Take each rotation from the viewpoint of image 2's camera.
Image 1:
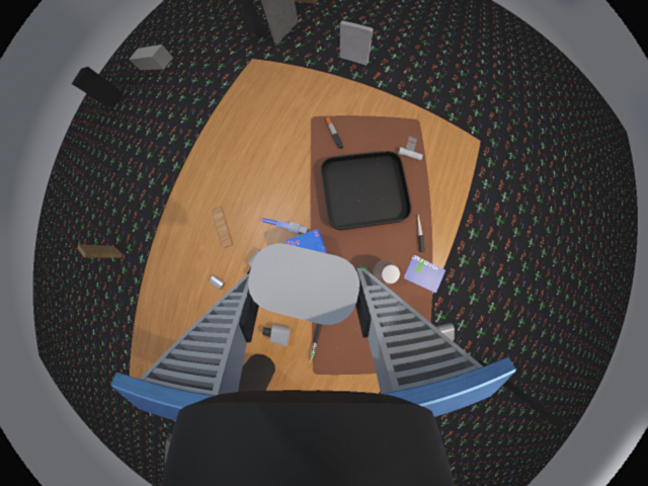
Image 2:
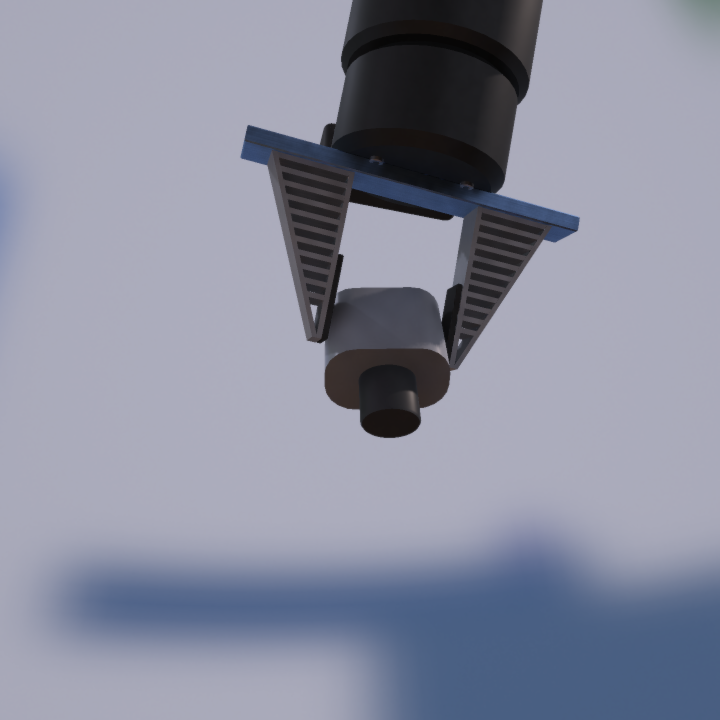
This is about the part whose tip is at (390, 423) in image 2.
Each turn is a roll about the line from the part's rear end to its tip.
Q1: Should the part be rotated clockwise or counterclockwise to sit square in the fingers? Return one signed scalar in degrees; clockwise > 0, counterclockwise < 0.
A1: 17
